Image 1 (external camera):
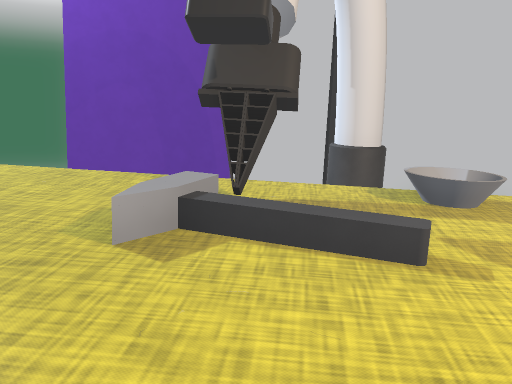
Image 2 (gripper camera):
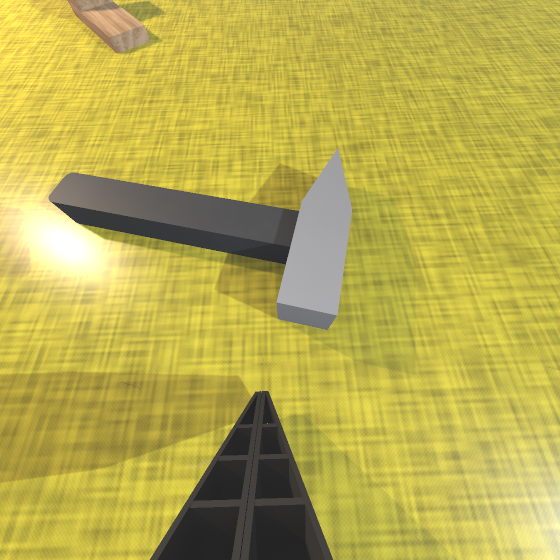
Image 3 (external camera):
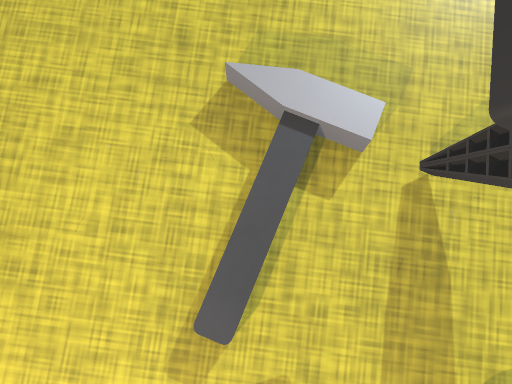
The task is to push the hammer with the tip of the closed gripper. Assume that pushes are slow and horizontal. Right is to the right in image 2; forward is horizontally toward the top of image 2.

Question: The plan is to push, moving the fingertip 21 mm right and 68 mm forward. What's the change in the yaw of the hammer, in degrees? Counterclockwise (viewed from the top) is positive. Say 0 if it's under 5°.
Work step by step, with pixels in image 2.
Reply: The push goes from (262, 405) to (302, 270).
In image 2, it goes mostly up.
The center of mass is at (305, 242). Projected to the push's height, it's at (304, 248).
The push's line passes through the center of mass.
Pushing up, through the center of mass, slides it with almost no turn.
Answer: 0

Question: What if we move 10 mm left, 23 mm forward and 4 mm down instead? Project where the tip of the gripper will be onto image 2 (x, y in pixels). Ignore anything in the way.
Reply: (245, 354)

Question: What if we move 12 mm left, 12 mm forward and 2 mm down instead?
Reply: (239, 377)
